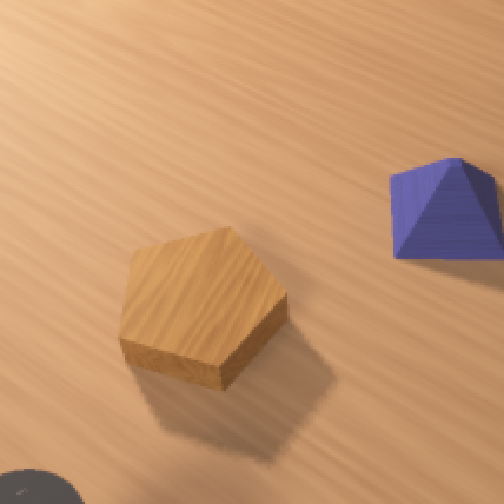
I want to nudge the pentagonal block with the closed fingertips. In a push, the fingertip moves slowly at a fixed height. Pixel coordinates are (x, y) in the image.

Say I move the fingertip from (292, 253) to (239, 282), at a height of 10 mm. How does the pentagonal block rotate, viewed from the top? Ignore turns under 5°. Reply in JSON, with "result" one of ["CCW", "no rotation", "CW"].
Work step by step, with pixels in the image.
In the image, it goes mostly left.
The center of mass is at (200, 305).
The push's line passes through the center of mass.
Pushing left, through the center of mass, slides it with almost no turn.
Answer: {"result": "no rotation"}
